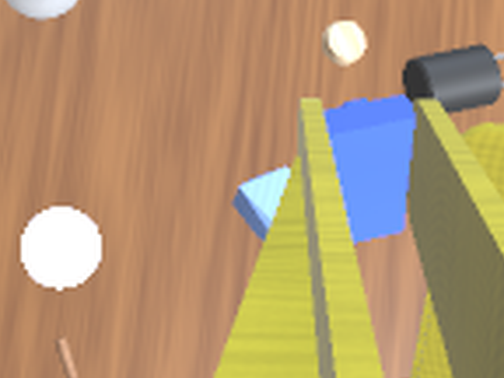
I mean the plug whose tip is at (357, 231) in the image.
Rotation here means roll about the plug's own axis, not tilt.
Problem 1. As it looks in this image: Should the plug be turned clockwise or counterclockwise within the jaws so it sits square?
clockwise
